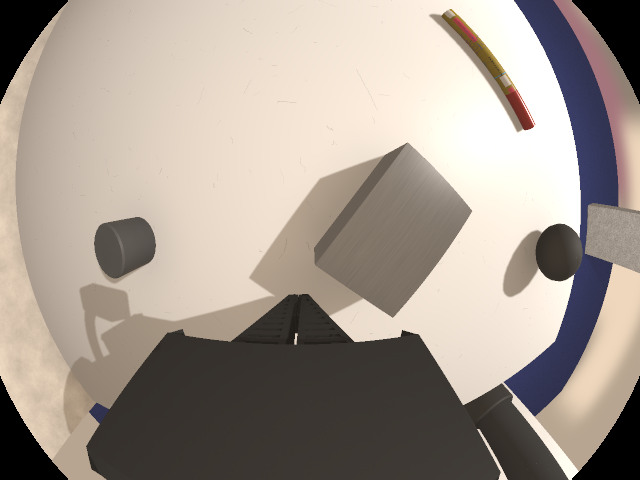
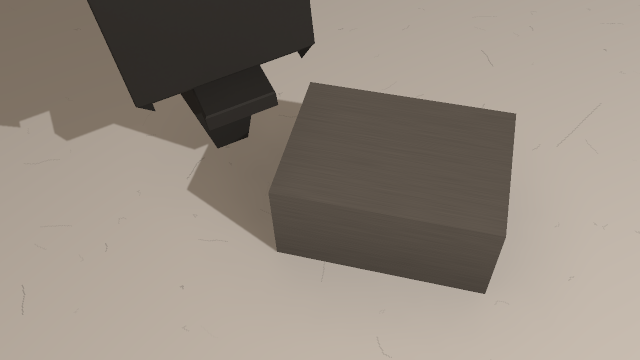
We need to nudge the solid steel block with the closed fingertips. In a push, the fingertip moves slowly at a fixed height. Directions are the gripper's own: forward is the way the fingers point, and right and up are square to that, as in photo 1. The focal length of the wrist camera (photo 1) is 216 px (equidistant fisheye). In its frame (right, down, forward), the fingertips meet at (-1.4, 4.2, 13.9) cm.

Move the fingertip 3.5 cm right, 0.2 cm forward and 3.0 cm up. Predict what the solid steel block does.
It slides along with almost no turn.

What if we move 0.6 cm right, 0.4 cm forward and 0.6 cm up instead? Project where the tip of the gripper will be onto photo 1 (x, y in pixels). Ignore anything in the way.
(307, 291)
